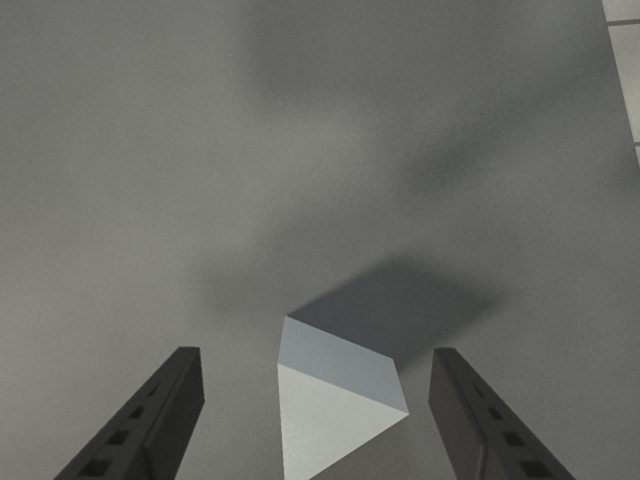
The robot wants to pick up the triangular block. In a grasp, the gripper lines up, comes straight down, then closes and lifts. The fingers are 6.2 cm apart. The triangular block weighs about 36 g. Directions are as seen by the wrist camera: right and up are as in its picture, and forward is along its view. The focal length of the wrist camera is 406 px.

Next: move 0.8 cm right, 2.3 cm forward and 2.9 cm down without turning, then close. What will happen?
The fingers miss it, and close on air.

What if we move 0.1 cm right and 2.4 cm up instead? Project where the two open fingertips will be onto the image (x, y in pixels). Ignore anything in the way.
(207, 285) and (434, 286)
